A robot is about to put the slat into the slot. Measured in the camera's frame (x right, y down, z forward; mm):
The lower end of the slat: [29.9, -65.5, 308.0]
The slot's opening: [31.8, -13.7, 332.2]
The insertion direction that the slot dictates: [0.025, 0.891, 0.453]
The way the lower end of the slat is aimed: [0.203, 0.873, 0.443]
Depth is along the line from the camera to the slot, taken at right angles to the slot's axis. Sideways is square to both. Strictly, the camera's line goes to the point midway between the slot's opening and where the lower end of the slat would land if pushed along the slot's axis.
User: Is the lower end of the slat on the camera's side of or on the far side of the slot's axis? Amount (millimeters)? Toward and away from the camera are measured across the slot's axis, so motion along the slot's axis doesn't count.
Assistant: Far side, 1.8 mm

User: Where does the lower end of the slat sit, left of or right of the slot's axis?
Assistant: Left

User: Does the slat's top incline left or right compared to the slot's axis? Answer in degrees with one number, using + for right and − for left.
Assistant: -10.3
